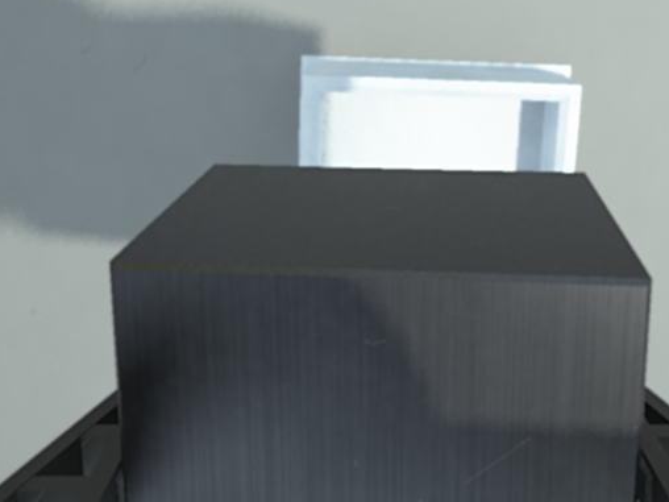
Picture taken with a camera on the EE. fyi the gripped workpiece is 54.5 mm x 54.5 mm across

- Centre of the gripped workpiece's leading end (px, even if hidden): x=395, y=338
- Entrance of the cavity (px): x=434, y=214
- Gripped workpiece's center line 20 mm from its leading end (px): x=386, y=409
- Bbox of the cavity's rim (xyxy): [313, 93, 562, 328]
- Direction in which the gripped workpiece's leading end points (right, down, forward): [0.08, -0.18, 0.98]
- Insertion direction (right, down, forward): [0.00, -0.19, 0.98]
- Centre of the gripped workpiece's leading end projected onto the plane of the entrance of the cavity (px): x=387, y=189
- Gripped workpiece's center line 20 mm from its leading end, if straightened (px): x=399, y=410
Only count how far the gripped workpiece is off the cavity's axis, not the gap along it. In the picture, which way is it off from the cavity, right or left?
left
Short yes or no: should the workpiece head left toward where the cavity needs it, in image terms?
No
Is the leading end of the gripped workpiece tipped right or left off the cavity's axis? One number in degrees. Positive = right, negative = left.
5
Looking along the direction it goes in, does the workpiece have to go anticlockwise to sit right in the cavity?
No
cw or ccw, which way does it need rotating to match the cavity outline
cw
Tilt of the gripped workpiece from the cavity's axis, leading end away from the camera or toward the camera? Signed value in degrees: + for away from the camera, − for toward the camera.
1
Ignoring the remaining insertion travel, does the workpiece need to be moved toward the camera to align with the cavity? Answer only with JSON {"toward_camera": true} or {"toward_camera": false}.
{"toward_camera": false}
